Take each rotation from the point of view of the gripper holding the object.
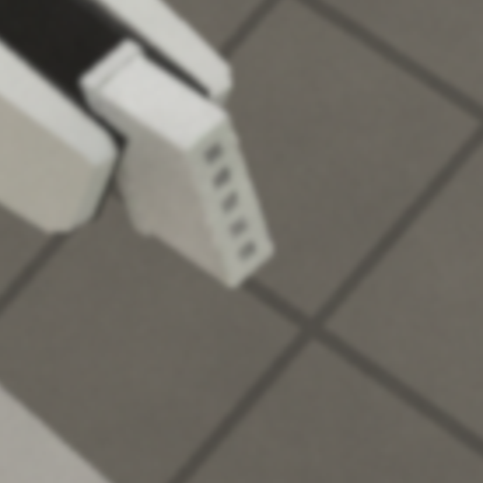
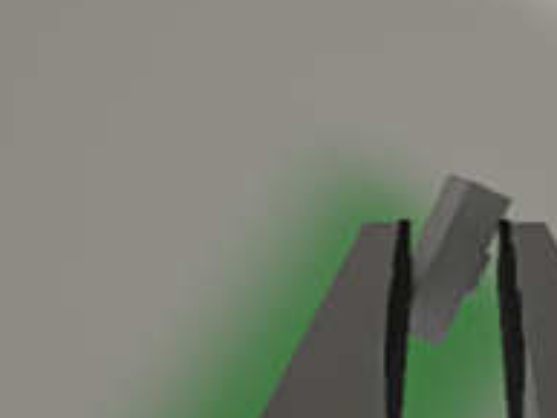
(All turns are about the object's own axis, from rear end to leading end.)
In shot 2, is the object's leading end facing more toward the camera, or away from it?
away
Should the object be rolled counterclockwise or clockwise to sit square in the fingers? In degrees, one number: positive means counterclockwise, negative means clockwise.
27
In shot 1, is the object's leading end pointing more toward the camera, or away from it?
toward
